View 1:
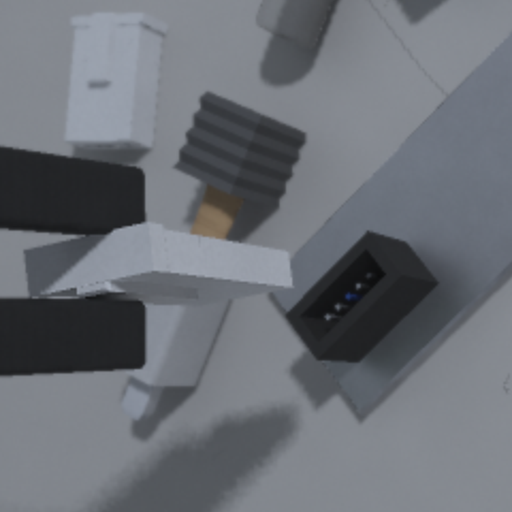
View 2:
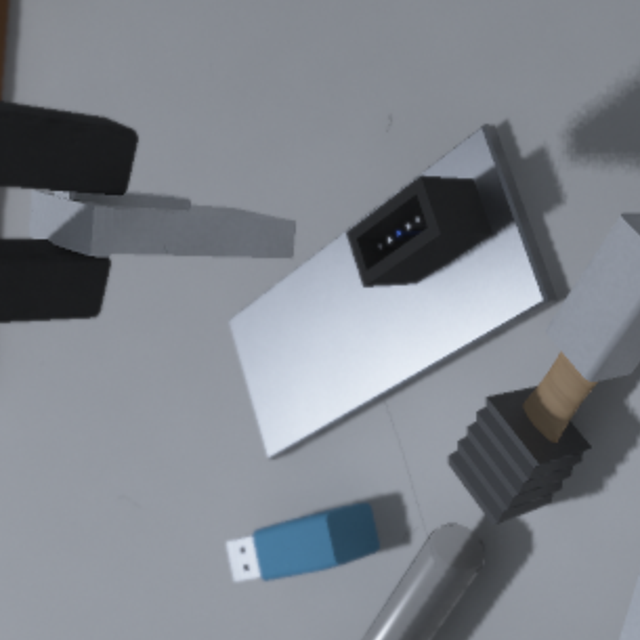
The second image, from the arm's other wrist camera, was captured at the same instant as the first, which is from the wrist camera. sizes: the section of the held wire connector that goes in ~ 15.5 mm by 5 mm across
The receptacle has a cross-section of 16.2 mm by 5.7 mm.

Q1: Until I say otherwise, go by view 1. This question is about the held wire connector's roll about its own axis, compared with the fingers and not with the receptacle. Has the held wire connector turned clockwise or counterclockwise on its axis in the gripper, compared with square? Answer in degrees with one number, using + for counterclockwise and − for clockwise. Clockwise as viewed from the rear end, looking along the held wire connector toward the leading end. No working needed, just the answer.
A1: 10

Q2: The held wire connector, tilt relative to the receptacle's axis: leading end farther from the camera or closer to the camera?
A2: farther

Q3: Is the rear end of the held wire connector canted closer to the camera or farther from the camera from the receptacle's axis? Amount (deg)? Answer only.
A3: closer, 3 degrees

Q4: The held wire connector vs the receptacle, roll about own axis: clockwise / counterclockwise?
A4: clockwise

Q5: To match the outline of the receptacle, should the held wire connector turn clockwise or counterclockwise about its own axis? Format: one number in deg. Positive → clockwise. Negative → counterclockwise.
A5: -33
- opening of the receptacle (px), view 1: (342, 295)
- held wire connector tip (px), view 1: (243, 279)
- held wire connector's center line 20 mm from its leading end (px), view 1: (121, 264)
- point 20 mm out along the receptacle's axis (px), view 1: (250, 279)
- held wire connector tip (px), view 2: (264, 232)
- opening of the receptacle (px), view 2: (390, 233)
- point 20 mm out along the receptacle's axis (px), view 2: (272, 233)
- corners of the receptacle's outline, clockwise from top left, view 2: (356, 238), (416, 193), (427, 227), (366, 270)
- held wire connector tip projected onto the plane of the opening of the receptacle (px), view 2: (391, 232)
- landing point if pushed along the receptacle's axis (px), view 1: (342, 296)

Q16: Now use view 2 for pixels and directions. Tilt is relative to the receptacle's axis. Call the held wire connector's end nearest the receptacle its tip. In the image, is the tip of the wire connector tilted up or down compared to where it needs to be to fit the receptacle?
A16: down

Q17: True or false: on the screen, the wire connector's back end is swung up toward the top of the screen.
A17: True
